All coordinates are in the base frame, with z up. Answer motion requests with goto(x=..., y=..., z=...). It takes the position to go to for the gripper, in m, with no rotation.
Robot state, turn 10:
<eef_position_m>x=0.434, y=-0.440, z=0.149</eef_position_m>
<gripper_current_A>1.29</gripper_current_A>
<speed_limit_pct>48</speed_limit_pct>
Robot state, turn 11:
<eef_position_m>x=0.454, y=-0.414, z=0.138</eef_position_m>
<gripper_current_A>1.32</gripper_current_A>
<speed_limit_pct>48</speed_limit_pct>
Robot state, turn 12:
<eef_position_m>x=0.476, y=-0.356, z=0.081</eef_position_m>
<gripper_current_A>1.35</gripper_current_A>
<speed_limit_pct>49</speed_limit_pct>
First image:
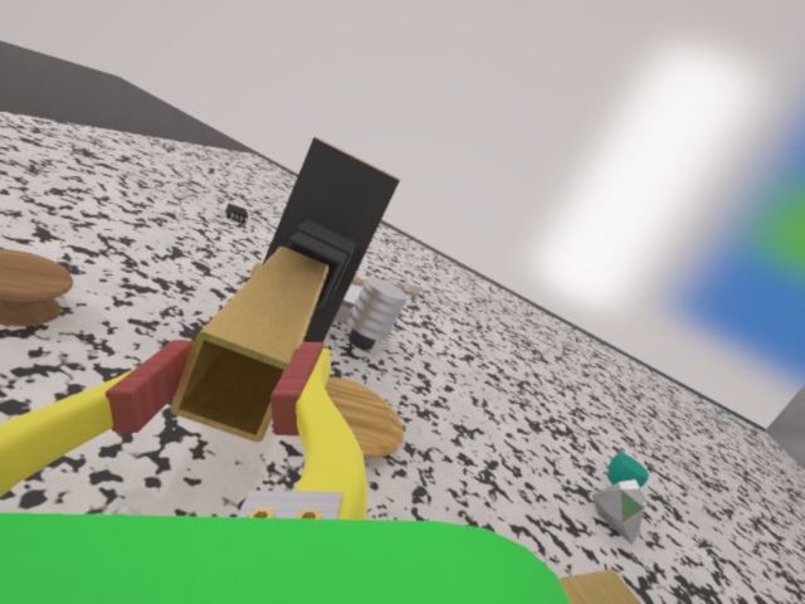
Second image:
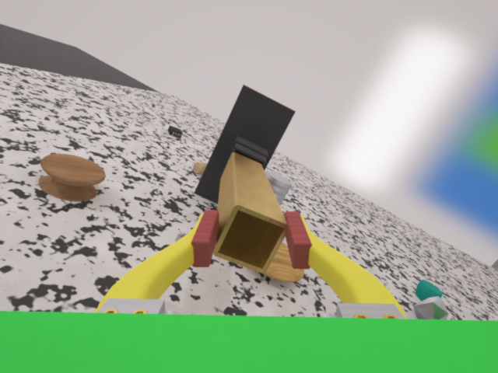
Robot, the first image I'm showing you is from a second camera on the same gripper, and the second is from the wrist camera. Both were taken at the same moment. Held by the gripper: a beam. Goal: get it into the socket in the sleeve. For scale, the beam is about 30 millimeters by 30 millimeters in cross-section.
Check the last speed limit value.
49%
